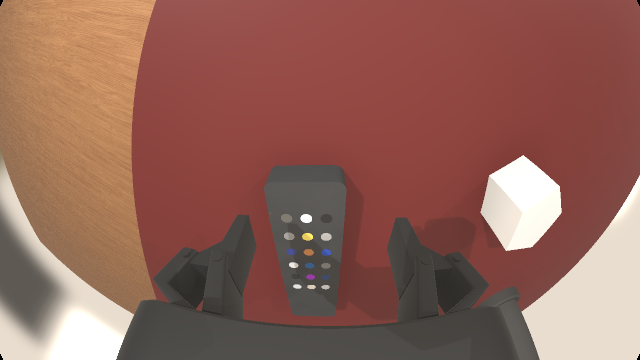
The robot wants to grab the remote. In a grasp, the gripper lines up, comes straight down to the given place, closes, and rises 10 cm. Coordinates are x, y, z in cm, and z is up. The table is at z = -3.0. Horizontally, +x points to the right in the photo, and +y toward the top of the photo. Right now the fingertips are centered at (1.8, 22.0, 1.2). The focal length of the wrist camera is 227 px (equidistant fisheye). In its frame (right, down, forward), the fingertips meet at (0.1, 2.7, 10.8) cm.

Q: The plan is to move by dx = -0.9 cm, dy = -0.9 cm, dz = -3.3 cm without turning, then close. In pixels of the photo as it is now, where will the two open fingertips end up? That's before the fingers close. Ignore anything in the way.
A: (254, 204) and (362, 207)

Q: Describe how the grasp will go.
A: It's held firmly, and lifts cleanly.

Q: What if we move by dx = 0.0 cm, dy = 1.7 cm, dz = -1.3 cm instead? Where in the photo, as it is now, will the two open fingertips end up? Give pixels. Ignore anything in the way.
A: (253, 188) and (391, 191)

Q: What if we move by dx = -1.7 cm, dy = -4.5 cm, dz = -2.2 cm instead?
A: (250, 251) and (347, 255)

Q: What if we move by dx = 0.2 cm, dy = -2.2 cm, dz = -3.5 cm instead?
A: (273, 218) and (376, 220)

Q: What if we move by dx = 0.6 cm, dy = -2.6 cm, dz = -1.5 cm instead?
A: (276, 244) and (387, 245)

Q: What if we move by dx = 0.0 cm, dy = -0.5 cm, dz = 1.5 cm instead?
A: (248, 260) and (394, 262)

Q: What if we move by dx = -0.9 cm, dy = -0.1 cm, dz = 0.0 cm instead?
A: (237, 232) and (373, 236)

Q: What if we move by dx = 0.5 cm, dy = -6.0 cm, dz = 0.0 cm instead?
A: (278, 291) and (379, 292)
